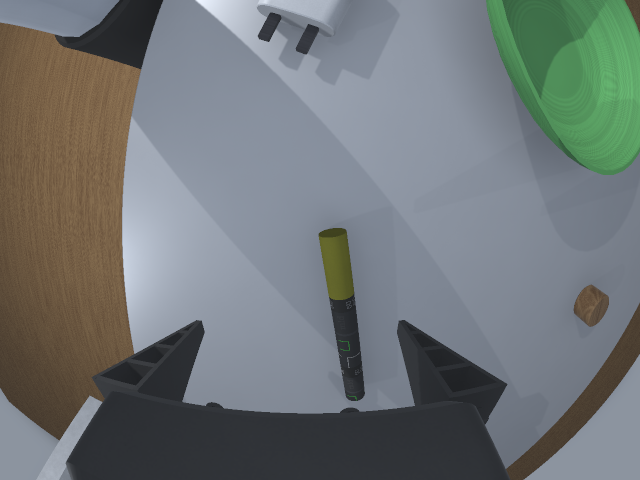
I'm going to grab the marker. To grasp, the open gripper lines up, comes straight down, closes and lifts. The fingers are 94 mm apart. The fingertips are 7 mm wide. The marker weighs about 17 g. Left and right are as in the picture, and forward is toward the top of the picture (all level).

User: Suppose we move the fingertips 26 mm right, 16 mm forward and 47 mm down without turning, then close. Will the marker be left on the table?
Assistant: No.

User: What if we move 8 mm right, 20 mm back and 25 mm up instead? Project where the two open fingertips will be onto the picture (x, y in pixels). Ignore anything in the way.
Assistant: (212, 392) and (418, 391)

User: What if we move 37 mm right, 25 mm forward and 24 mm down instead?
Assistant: (279, 261) and (456, 257)
